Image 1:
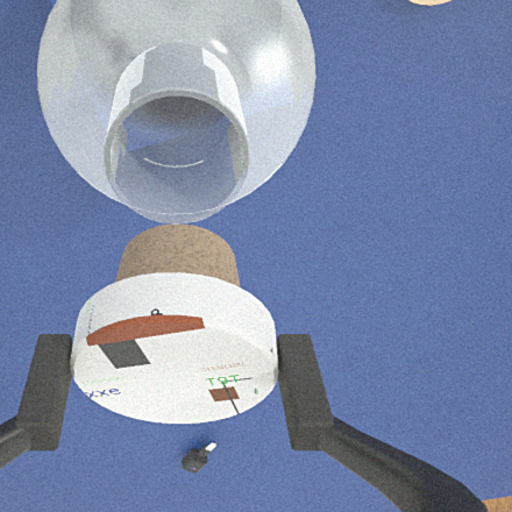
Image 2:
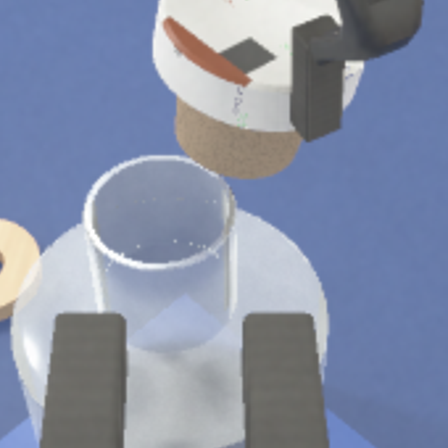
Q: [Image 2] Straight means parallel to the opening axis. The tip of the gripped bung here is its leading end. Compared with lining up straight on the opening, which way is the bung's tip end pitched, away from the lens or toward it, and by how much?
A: Toward the lens, 3°
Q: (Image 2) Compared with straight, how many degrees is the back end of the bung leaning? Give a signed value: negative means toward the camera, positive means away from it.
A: +3°
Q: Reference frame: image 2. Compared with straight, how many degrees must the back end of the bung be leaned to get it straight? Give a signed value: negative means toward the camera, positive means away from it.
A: -3°
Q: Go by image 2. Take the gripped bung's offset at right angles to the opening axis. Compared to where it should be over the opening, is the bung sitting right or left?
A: right
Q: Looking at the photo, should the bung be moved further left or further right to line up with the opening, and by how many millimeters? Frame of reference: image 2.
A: Further left, 18.9 mm
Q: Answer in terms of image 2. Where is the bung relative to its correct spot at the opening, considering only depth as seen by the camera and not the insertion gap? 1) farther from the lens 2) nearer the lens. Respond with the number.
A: 1
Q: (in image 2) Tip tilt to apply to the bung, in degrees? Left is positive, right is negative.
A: -11°
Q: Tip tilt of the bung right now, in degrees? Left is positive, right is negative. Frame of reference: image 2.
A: +11°
